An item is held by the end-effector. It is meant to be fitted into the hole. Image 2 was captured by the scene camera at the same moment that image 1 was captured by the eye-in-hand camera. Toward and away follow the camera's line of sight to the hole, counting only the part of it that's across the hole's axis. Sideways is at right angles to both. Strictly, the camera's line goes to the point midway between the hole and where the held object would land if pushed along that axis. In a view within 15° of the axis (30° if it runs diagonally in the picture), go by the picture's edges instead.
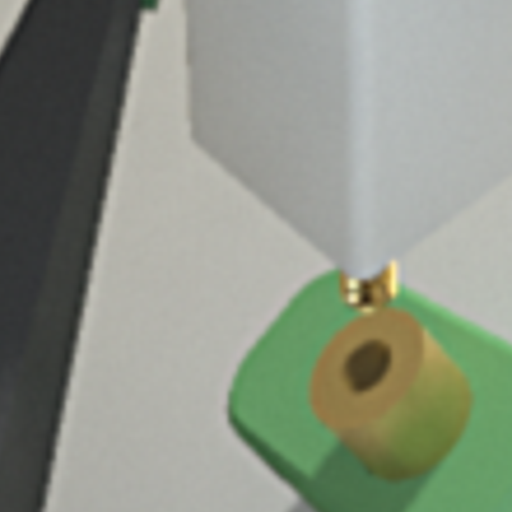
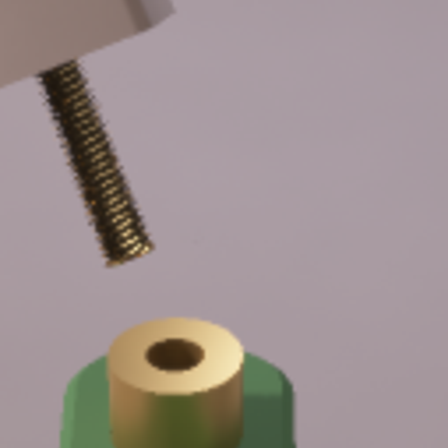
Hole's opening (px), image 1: (366, 366)
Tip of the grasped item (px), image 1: (367, 290)
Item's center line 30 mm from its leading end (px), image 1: (368, 74)
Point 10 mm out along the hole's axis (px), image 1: (316, 312)
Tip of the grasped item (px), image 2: (130, 257)
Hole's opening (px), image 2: (175, 355)
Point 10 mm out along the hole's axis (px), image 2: (173, 276)
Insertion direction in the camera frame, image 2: [0.01, 0.75, 0.67]
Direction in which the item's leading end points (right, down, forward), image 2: [0.36, 0.89, 0.27]
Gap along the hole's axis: 10 mm
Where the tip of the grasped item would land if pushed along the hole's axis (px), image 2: (133, 334)
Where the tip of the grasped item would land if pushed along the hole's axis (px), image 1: (415, 344)
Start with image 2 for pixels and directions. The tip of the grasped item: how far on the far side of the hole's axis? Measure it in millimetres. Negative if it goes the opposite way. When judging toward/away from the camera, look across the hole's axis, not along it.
4
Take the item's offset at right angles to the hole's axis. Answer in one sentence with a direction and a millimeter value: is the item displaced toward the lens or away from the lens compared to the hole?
It is displaced 4 mm away from the lens.
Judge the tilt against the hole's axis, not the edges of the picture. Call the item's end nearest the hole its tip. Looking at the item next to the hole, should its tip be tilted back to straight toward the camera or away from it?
Its tip should be tilted back away from the camera.
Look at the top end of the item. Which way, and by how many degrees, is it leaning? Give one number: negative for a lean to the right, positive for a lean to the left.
+20°
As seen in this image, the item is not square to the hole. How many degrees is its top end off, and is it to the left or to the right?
20 degrees, to the left
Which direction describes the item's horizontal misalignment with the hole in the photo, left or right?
Left
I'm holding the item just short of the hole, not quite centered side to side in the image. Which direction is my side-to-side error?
Leftward.
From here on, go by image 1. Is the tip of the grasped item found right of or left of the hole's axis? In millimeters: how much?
Right, 5 mm
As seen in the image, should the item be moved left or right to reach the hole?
Left
